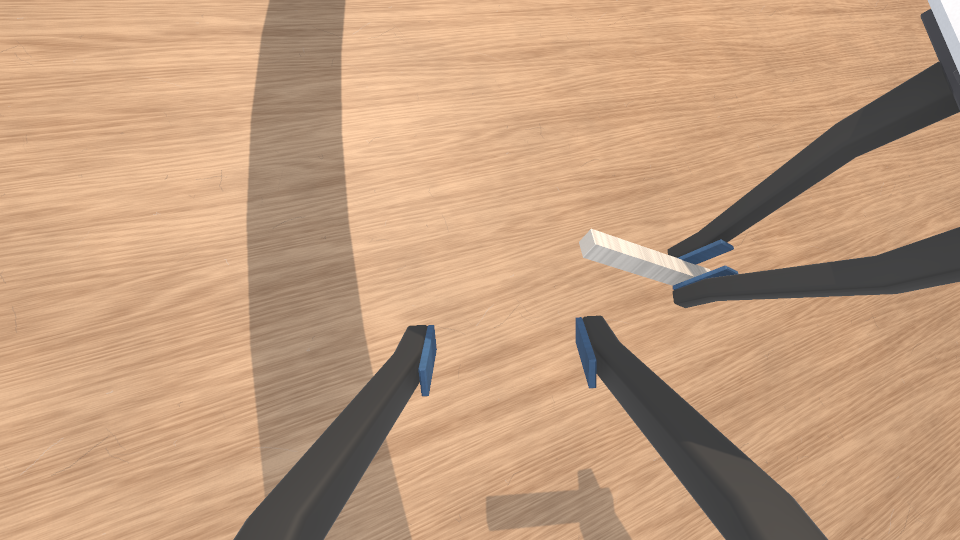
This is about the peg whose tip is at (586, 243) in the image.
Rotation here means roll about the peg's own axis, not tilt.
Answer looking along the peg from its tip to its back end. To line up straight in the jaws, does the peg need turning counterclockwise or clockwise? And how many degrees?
Clockwise, 16°
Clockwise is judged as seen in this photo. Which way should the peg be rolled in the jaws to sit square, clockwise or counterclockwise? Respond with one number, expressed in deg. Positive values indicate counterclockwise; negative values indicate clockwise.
-16
